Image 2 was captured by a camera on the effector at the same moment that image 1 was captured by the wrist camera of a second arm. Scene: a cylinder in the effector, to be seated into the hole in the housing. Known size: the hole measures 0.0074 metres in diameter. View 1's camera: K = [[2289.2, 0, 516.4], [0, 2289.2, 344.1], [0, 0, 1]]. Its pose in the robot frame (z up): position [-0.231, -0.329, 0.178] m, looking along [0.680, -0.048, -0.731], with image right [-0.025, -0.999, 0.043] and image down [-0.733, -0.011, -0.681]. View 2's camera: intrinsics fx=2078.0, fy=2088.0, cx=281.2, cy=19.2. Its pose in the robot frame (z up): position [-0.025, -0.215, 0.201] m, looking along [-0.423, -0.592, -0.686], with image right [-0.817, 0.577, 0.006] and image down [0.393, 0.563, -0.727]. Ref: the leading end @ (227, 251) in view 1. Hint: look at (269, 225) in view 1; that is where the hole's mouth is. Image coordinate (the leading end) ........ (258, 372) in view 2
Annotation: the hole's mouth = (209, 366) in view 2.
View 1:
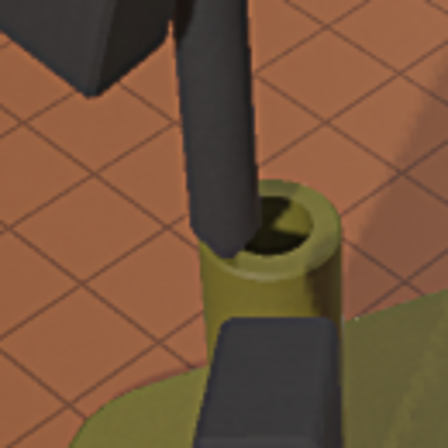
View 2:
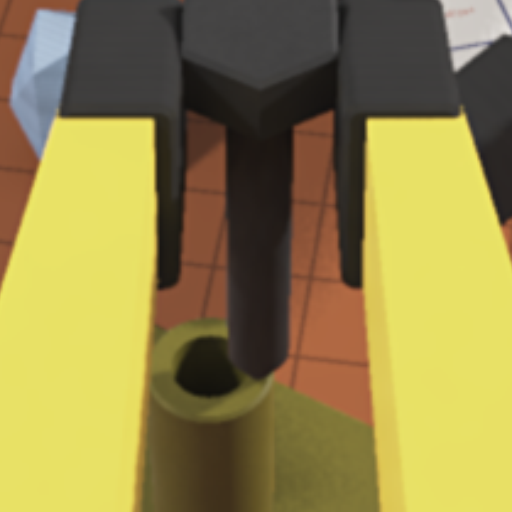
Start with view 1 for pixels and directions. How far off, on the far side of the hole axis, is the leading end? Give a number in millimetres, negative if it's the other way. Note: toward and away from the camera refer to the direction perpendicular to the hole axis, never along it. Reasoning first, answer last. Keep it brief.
View 1: leading end at (227, 251), hole at (269, 225)
View 2: leading end at (258, 372), hole at (209, 366)
Let g be the gap along the axis, d the offset away from view 1's camera, and s the offset to the right in view 1
s ≈ -3.6 mm
In view 1 it looks -2.0 mm out along the axis: 0.72 g + 0.7 d + 0.01 s = -2.0
In view 2 it looks -0.7 mm out along the axis: 0.61 g - 0.49 d + 0.63 s = -0.7
Solving: g = 0.2 mm, d = -3.0 mm
Answer: -3.0

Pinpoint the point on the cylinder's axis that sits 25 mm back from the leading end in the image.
(210, 18)

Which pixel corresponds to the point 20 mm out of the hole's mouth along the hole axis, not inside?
(260, 42)

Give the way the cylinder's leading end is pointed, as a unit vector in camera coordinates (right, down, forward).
[-0.04, 0.68, 0.73]

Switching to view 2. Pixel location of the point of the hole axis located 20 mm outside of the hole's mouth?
(205, 227)

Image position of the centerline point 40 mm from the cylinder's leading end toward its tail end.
(260, 71)

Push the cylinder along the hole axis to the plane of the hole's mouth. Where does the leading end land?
(258, 373)

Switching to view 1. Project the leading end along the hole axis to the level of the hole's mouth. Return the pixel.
(227, 252)
